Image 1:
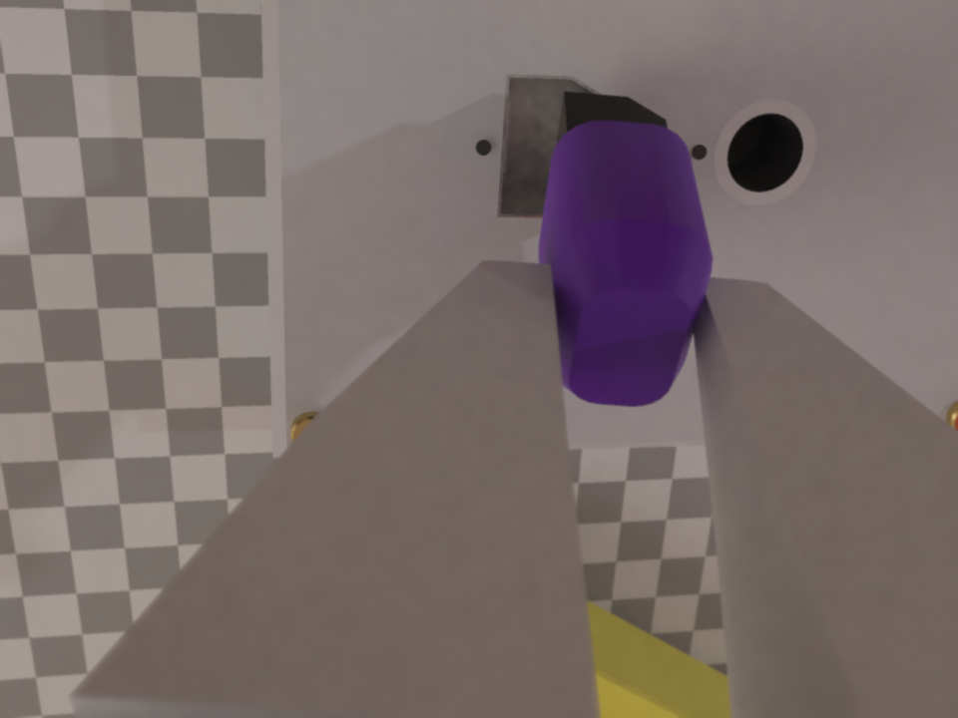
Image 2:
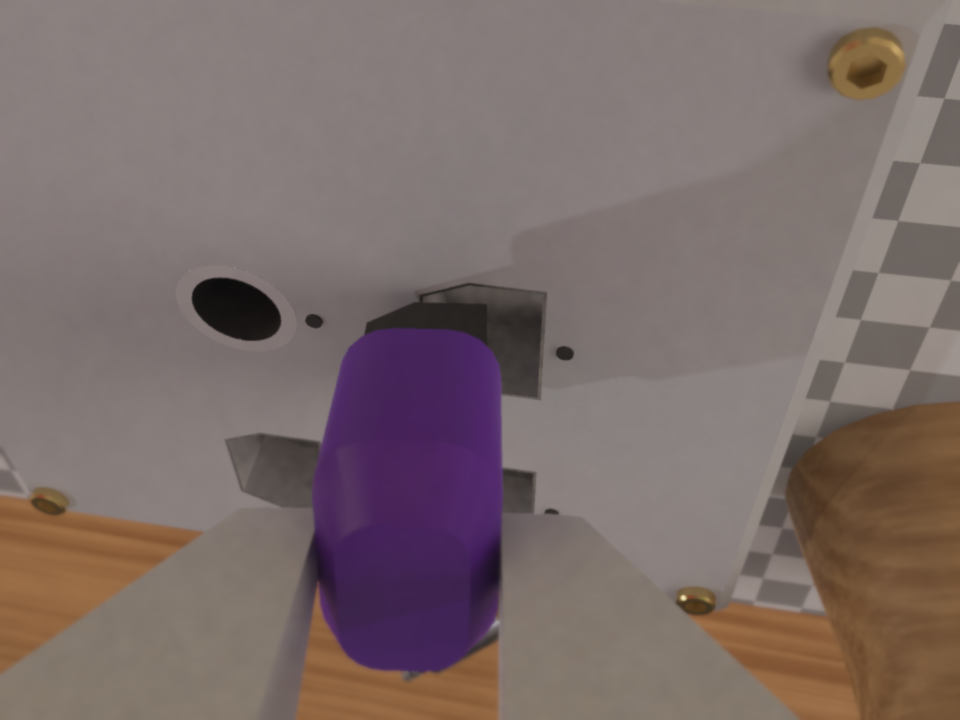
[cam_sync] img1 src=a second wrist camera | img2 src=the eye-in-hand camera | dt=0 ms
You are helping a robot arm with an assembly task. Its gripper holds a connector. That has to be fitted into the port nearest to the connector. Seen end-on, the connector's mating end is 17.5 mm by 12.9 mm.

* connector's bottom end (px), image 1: (605, 156)
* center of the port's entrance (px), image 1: (554, 148)
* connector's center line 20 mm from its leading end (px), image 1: (616, 253)
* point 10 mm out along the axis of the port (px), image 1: (573, 167)
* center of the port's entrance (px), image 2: (482, 341)
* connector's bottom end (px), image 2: (426, 371)
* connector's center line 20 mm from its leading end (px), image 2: (415, 480)
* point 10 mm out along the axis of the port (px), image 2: (466, 410)
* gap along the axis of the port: 5.1 mm
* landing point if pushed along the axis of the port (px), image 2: (436, 337)
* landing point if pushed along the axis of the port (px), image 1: (594, 147)
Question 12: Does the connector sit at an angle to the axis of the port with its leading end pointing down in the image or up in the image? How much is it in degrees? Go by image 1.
19° up
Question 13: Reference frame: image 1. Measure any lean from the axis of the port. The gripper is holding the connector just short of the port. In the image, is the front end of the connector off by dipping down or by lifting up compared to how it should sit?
up
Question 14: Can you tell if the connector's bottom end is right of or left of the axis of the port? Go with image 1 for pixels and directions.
right
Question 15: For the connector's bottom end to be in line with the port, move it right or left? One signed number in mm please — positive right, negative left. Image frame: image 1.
-5.4
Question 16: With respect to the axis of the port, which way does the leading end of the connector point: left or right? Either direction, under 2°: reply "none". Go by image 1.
right
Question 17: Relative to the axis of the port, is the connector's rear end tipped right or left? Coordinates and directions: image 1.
left
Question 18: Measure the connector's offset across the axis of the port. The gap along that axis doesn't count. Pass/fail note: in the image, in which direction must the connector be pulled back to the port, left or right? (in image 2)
Right
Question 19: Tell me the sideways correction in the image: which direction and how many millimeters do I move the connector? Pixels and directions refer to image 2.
Right, 5.2 mm
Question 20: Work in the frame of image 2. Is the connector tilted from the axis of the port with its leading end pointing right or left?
left
